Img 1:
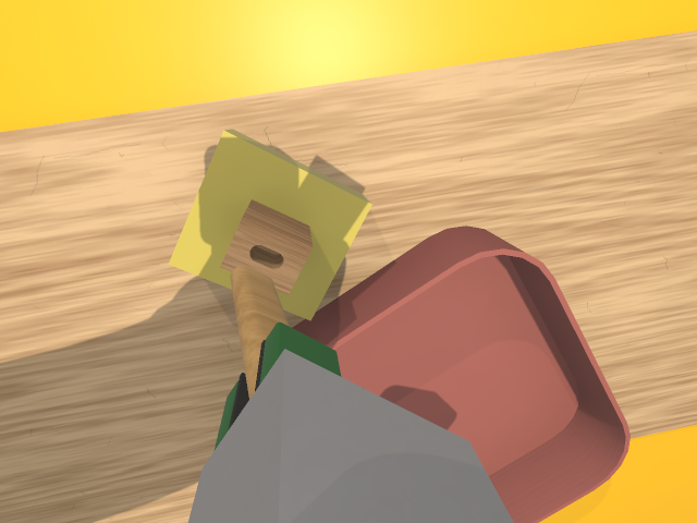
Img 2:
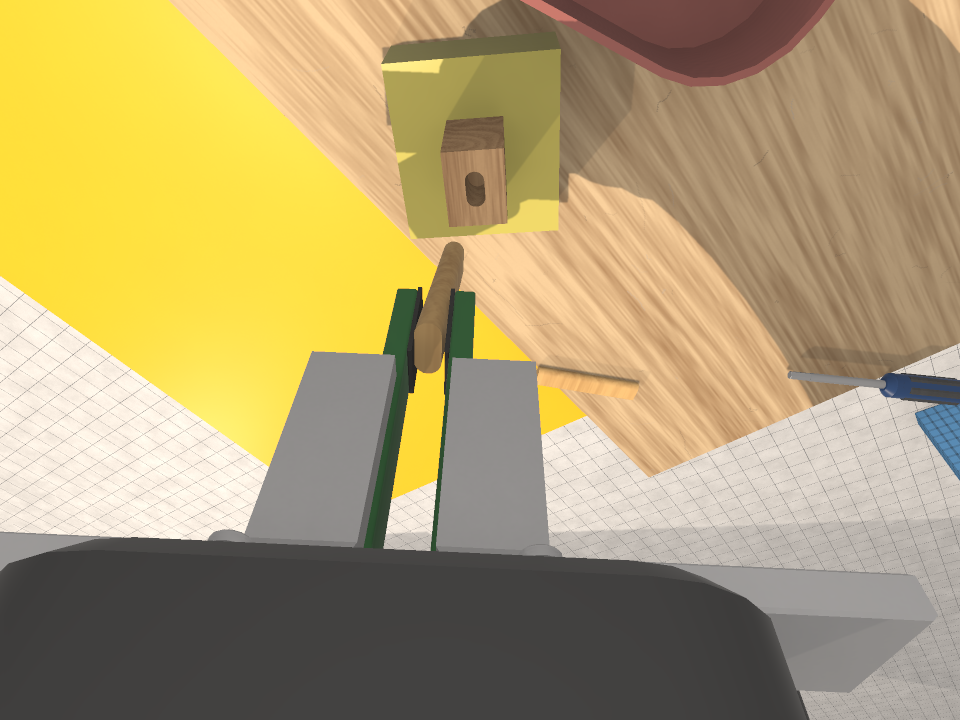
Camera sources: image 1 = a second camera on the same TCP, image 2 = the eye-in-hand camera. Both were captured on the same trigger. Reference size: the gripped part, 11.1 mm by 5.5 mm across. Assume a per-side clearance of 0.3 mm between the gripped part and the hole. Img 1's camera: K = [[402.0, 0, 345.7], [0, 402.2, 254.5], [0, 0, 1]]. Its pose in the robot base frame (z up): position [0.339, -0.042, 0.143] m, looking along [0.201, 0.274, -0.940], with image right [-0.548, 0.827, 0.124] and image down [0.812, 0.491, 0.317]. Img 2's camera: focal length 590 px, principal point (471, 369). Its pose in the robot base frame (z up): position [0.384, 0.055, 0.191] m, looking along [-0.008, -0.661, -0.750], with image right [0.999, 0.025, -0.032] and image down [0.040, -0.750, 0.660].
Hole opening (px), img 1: (266, 257)
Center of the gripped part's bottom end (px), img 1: (252, 281)
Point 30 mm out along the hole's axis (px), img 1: (259, 293)
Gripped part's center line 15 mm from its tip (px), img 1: (260, 312)
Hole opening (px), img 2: (475, 189)
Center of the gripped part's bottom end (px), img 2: (453, 261)
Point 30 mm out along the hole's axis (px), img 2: (472, 236)
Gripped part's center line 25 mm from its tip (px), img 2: (443, 295)
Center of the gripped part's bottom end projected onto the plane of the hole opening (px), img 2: (460, 201)
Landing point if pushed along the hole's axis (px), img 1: (263, 239)
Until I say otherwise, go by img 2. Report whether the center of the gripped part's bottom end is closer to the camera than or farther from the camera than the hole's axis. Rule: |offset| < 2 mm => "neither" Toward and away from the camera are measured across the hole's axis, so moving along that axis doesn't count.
Farther
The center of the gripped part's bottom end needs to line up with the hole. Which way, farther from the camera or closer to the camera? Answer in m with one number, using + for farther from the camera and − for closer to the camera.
-0.0045
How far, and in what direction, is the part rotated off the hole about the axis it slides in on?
7 degrees clockwise
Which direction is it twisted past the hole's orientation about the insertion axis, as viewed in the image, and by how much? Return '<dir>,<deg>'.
clockwise,7
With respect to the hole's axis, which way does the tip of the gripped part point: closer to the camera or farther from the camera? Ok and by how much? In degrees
12° farther
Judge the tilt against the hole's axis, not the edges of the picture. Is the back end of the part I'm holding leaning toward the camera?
Yes.
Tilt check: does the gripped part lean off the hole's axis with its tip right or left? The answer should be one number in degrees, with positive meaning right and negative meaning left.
3
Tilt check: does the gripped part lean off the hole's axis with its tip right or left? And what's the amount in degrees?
3° right
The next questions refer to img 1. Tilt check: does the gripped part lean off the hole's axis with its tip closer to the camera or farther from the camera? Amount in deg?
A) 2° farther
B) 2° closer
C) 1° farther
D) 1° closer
B
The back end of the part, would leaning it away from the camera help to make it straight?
No
